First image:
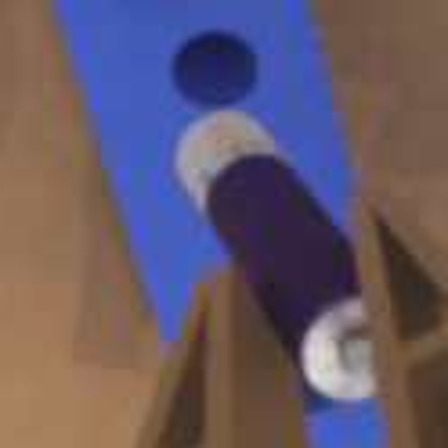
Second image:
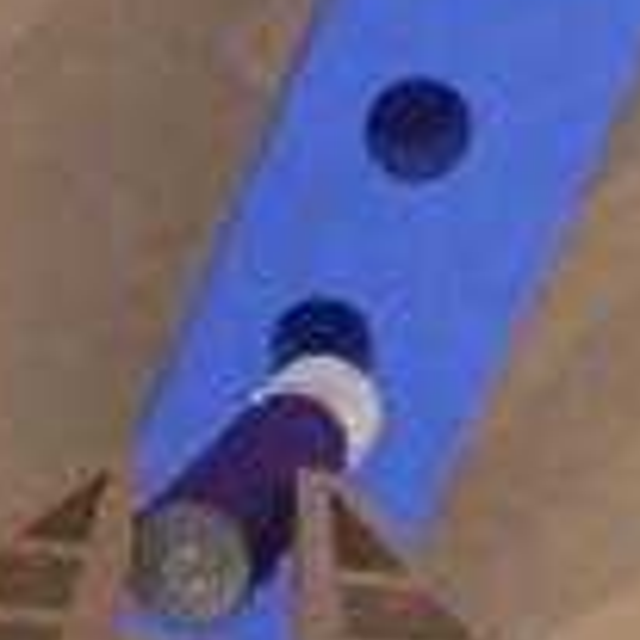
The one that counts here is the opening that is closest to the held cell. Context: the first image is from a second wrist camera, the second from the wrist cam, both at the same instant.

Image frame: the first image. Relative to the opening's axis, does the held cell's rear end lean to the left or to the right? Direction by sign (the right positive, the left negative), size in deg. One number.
13

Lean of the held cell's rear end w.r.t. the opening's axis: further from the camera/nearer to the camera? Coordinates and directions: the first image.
Nearer

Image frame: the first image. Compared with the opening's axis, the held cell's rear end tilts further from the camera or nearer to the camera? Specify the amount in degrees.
Nearer, 6°
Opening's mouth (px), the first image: (215, 70)
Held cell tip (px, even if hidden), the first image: (222, 154)
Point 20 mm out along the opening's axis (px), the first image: (221, 150)
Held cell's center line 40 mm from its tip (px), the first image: (342, 326)
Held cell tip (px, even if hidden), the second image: (324, 410)
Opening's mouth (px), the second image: (321, 348)
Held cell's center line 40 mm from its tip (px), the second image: (201, 547)
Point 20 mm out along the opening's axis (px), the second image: (324, 407)
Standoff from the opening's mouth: 20.8 mm
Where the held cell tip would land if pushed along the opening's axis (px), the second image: (321, 348)
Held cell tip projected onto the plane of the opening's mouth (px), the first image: (215, 70)

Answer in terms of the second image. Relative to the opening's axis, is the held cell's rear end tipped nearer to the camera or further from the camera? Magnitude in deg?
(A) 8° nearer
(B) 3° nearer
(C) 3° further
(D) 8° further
B
